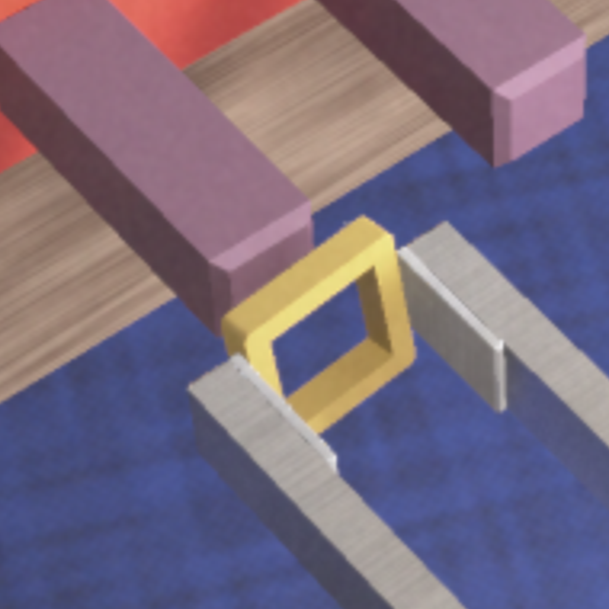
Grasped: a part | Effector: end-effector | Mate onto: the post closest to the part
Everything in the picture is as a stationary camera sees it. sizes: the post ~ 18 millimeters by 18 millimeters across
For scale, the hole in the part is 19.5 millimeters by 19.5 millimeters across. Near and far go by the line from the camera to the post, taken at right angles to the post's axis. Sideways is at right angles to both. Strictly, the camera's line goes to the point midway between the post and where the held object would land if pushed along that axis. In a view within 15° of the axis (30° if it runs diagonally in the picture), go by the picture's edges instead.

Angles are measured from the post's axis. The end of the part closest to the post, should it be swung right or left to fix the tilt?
It should be swung right.
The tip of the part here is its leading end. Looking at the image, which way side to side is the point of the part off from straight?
Left
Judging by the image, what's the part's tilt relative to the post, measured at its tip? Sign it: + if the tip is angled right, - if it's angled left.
-7.0°
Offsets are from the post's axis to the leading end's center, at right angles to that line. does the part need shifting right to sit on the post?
yes
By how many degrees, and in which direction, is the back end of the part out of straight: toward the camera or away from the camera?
6.0°, toward the camera
